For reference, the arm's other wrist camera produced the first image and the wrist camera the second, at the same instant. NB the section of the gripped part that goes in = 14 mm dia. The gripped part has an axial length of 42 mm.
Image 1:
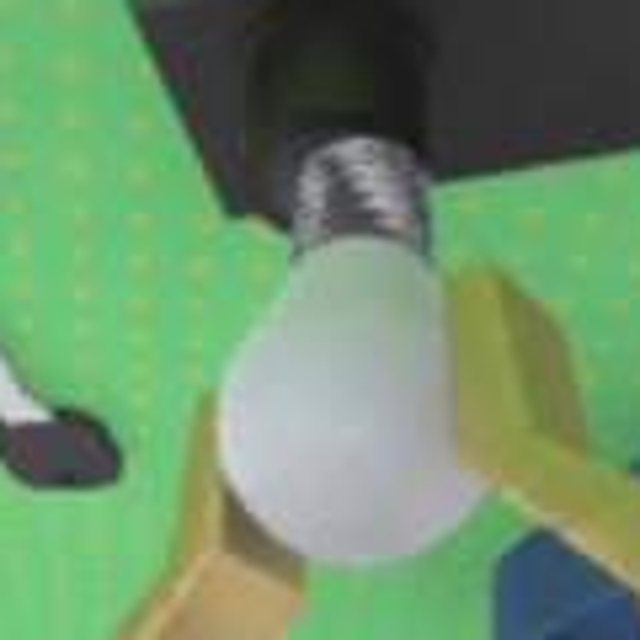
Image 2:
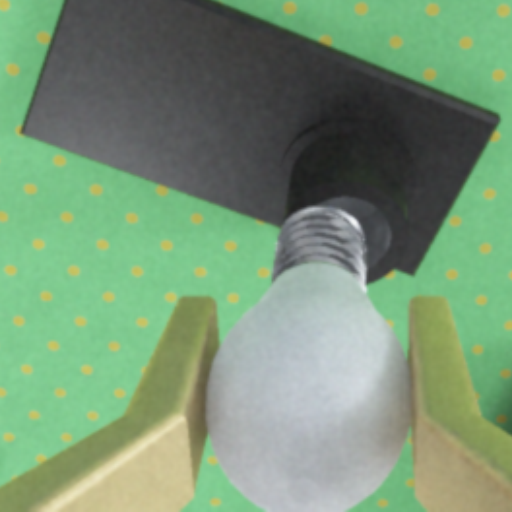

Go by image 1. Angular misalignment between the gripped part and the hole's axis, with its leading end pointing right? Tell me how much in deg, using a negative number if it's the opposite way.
0
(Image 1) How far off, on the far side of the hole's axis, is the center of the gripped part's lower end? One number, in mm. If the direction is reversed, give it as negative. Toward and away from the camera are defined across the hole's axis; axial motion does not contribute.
-2
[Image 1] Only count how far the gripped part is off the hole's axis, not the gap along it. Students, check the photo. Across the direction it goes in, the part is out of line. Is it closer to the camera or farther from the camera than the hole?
Closer
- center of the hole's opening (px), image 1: (332, 180)
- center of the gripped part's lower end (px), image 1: (364, 184)
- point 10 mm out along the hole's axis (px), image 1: (330, 250)
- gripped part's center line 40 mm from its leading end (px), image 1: (356, 525)
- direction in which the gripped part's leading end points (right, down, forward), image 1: [0.01, -0.72, 0.69]
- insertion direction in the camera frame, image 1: [0.00, -0.72, 0.69]
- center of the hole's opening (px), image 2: (345, 236)
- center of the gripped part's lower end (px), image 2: (321, 240)
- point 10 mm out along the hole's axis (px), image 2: (343, 278)
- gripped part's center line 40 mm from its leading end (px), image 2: (304, 474)
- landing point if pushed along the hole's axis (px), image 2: (322, 232)
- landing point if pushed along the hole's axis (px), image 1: (364, 169)
